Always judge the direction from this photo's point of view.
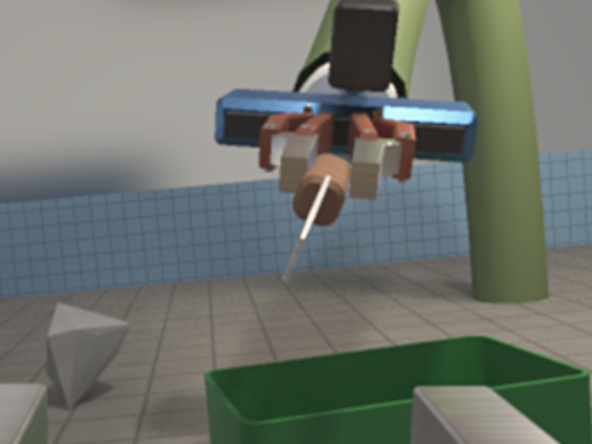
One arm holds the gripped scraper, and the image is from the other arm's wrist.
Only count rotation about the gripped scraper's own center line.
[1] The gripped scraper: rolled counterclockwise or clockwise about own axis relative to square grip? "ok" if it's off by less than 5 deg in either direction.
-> clockwise
